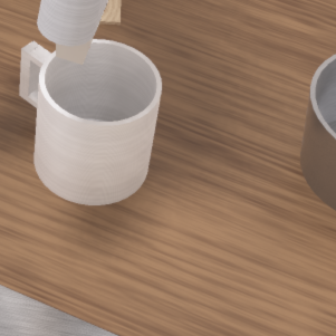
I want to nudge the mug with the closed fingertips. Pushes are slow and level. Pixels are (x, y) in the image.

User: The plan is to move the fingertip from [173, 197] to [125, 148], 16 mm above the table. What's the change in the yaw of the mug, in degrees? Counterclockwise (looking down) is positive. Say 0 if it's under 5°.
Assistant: 20
